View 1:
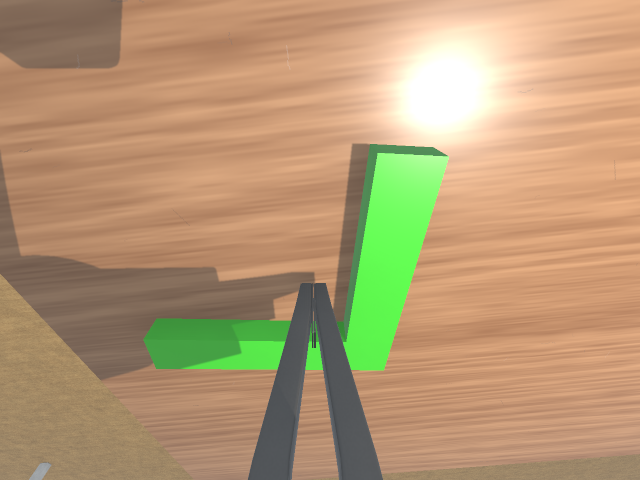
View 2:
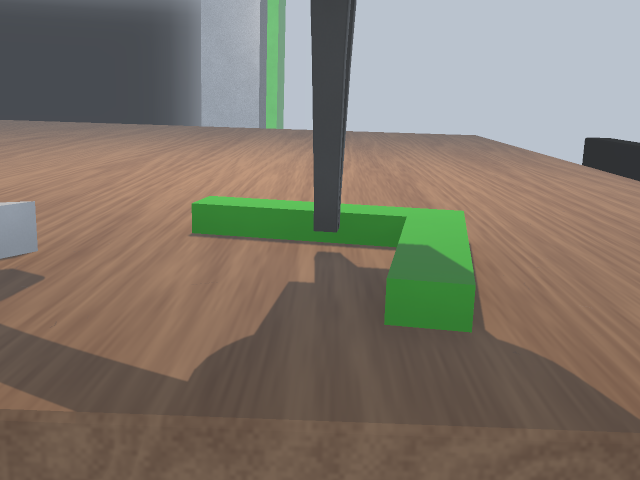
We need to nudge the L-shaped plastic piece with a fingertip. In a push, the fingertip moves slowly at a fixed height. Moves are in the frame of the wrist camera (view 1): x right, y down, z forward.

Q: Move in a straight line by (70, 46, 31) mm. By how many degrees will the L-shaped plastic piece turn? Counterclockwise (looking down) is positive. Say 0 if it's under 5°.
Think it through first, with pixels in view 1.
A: The push goes from (313, 290) to (417, 350).
In view 1, it goes mostly right.
The center of mass is at (315, 312).
The push's line passes above the center of mass.
Pushing right, above the center of mass, turns it clockwise.
Answer: -22

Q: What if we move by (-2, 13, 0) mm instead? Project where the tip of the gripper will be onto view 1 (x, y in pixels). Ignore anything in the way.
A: (309, 314)

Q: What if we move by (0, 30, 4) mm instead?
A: (313, 340)
